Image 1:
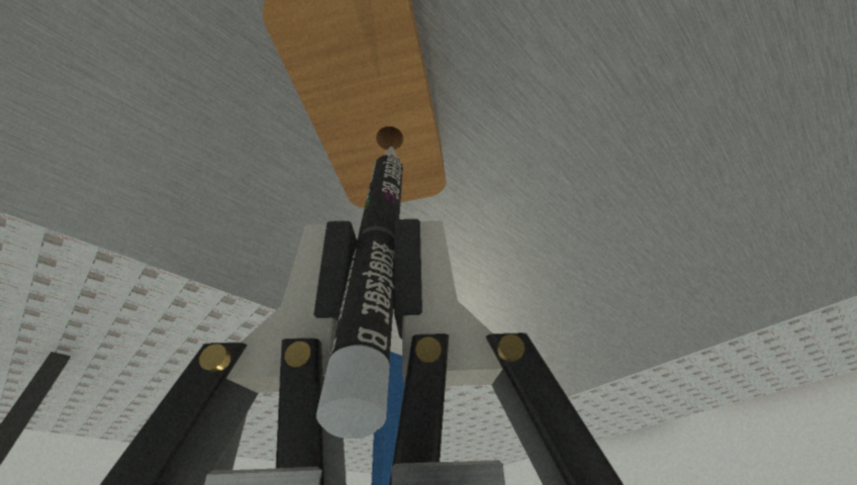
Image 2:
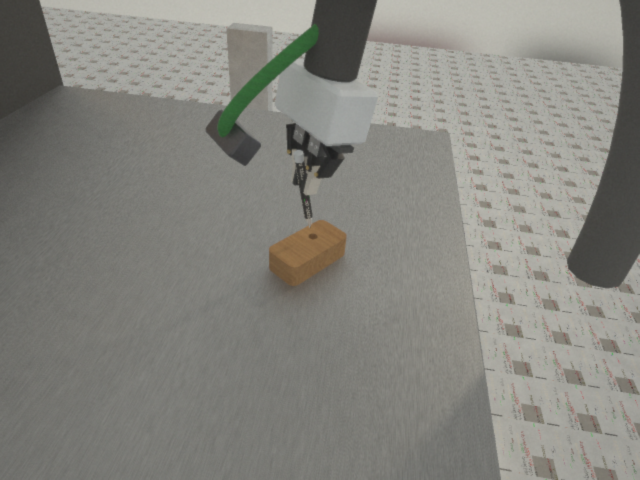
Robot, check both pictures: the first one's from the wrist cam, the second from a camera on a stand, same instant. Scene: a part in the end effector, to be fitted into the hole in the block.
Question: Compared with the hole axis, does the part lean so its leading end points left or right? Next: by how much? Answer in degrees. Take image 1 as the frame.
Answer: right, 2°

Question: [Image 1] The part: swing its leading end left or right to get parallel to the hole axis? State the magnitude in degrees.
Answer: left, 2°

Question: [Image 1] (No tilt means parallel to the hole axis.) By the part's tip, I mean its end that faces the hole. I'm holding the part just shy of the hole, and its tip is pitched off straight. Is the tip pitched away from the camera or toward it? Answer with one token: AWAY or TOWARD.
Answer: AWAY

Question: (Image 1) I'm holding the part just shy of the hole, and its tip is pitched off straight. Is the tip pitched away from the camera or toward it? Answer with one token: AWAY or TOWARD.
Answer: AWAY

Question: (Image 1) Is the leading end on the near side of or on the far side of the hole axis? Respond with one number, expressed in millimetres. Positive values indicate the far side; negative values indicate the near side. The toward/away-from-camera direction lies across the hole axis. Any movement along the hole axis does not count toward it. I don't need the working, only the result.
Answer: -3.9

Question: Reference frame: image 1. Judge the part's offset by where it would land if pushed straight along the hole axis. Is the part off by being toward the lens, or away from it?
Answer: Toward the lens, 3.9 mm.

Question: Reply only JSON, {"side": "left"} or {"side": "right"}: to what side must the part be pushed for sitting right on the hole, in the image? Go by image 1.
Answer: {"side": "left"}

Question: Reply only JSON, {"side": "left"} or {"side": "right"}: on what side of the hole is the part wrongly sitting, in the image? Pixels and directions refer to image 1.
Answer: {"side": "right"}
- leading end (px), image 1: (391, 147)
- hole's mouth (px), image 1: (389, 138)
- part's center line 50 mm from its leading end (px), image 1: (381, 212)
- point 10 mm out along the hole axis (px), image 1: (389, 151)
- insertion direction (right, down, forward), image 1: [-0.05, -0.73, 0.68]
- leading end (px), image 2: (310, 228)
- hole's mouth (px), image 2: (313, 236)
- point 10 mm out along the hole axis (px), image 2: (313, 229)
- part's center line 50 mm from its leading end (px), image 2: (305, 196)
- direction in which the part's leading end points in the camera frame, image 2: [0.10, 0.69, 0.71]
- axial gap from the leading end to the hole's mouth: 12.7 mm
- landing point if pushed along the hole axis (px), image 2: (309, 236)
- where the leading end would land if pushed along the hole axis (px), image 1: (392, 130)
